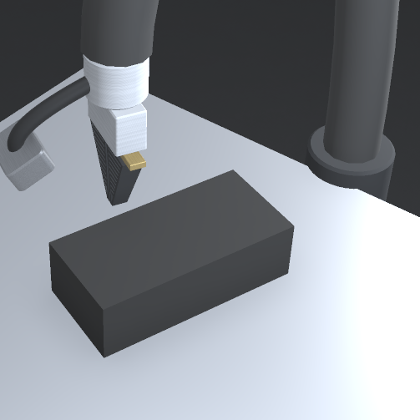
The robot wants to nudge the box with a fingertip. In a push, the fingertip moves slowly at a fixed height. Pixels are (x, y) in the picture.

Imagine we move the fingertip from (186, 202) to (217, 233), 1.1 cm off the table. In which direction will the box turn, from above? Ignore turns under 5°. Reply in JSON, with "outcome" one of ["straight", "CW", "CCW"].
{"outcome": "CW"}
